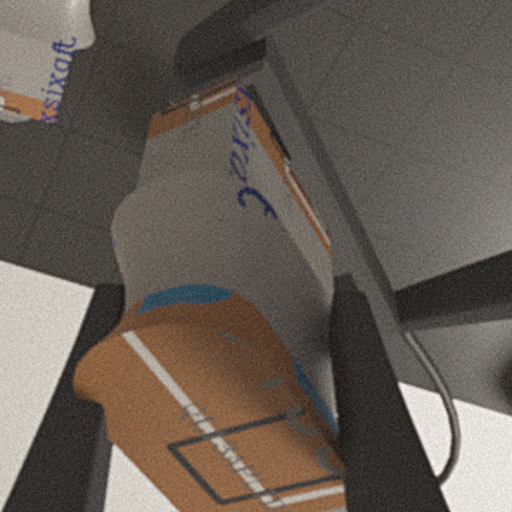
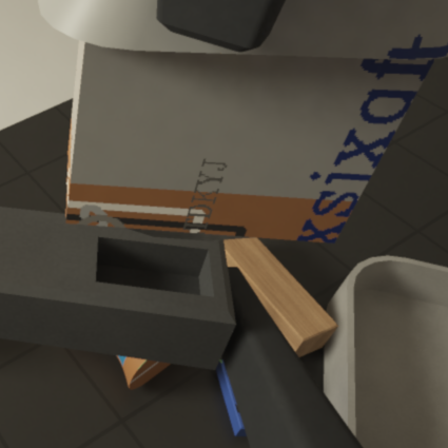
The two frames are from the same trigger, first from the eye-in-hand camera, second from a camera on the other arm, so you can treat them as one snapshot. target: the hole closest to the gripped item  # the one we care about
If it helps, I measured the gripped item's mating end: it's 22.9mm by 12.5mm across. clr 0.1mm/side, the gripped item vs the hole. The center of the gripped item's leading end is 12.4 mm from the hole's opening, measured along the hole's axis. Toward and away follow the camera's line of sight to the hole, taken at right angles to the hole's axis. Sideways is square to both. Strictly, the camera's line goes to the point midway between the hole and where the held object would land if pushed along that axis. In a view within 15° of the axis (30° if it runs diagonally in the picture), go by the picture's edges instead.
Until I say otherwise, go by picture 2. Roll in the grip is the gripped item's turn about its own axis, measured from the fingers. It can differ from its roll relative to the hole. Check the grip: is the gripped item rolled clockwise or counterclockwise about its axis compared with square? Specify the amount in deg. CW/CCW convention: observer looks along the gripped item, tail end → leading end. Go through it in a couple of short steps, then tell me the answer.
Across its leading end, its midline runs from (152, 226) to (205, 230)
Square in the fingers, that would run from (155, 218) to (204, 239)
So it's rolled about 29° counterclockwise
=> Counterclockwise, 29 degrees
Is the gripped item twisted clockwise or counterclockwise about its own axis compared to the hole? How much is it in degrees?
Counterclockwise, 3 degrees
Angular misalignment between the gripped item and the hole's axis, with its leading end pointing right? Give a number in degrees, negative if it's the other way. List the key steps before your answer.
Leading end at (179, 228)
30 mm back along its center line: (216, 97)
If it were straight, that would be at (217, 98)
The difference has a component of 0.9 px left
At about 6.68 px/mm, that's 0.9 / 6.68 = 0.1 mm
Its tail end leans asin(0.1 / 30) = 0° that way
=> 0
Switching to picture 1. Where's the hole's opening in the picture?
(248, 131)
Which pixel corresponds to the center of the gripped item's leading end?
(245, 151)
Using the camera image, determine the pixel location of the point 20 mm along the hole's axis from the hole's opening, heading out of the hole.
(246, 181)
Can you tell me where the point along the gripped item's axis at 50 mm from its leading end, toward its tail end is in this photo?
(236, 310)
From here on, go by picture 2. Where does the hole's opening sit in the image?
(153, 265)
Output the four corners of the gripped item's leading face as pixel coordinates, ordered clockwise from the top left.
(151, 216), (204, 220), (208, 241), (153, 236)
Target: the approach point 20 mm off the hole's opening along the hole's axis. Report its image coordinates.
(172, 195)
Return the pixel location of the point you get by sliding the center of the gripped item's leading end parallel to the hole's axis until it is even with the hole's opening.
(166, 270)
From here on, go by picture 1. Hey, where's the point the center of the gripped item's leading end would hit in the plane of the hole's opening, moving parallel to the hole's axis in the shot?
(247, 121)
